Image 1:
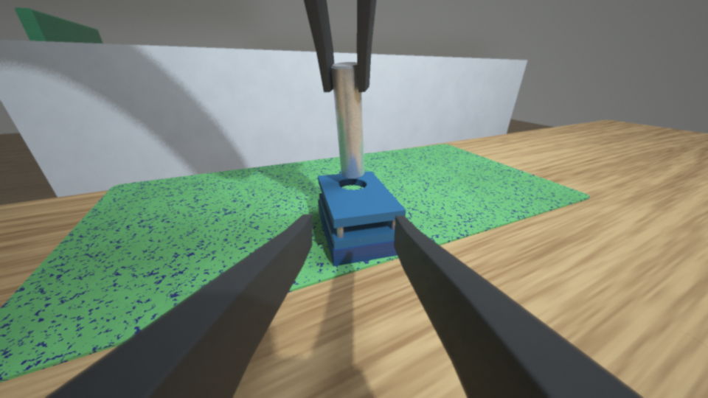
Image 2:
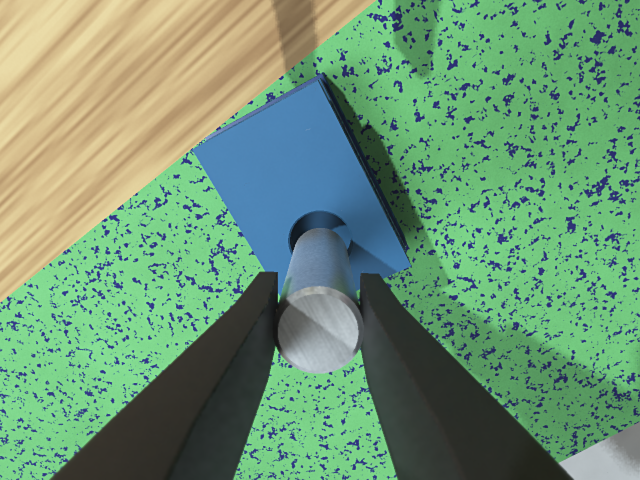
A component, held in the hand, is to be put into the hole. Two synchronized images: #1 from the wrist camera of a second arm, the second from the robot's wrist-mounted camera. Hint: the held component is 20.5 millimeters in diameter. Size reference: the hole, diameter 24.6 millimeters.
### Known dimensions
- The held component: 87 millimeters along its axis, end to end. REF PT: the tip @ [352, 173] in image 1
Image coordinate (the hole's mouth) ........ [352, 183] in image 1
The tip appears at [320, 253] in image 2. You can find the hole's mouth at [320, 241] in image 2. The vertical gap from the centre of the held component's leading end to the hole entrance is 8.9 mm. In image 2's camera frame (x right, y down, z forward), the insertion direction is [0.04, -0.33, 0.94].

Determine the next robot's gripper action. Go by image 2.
Tilt the component's rear end 10° to the far side, pivoting on its tip. Shift the component 2 mm to the near side. Then push it straight in.
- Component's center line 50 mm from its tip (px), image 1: [349, 117]
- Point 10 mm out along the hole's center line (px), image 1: [352, 173]
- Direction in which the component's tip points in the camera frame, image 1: [0.05, 0.80, 0.59]
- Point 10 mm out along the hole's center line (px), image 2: [319, 250]
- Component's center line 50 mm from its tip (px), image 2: [319, 288]
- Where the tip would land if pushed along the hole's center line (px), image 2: [321, 245]
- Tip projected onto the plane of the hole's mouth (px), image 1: [352, 182]
